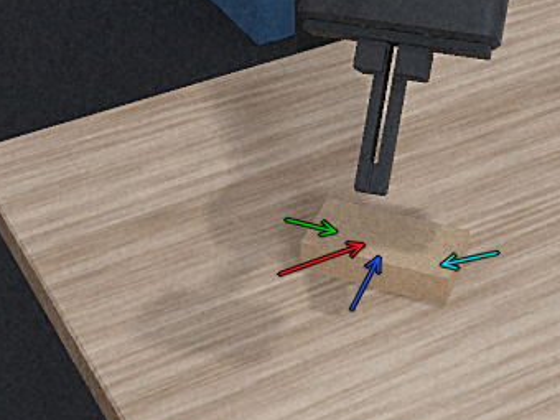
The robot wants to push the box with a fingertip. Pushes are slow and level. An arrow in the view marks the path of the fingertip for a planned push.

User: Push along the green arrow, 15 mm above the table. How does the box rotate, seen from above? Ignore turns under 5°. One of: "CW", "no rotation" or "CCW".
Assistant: no rotation
